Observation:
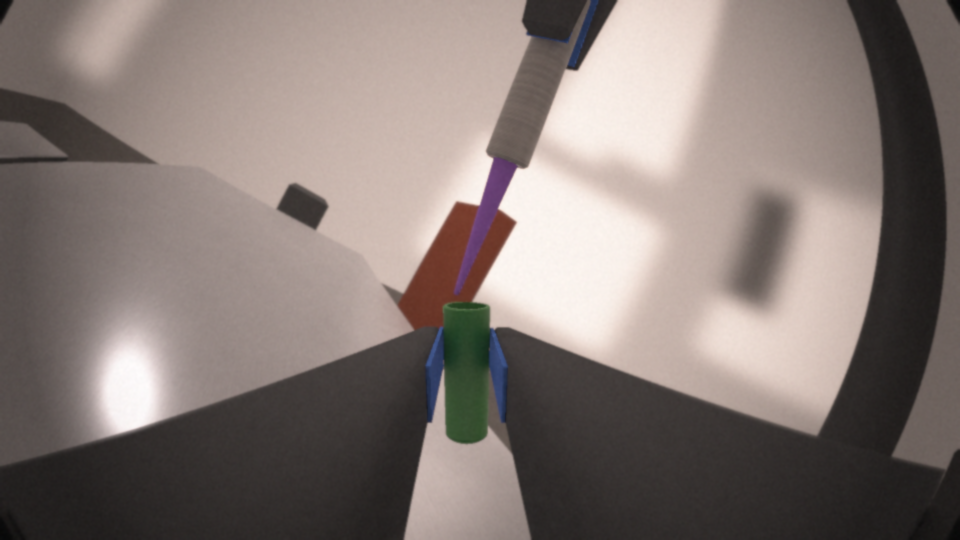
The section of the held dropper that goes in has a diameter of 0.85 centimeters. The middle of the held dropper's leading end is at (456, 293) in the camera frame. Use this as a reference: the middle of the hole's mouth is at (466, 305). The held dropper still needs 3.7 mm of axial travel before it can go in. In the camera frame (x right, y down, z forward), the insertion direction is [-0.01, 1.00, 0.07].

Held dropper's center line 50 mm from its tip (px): (508, 154)
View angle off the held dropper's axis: 72°
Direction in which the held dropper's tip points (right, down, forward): [-0.35, 0.91, 0.21]
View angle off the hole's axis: 80°
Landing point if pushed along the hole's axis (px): (456, 304)
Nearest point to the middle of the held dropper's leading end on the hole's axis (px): (466, 294)
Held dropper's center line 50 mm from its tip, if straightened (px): (458, 150)

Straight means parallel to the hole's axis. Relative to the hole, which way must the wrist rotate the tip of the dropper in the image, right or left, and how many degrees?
Right, 19 degrees

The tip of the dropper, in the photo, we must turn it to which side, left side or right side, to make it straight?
right

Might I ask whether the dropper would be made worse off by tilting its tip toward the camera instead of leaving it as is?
No

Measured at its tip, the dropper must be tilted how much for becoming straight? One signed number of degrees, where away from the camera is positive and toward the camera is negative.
-10°
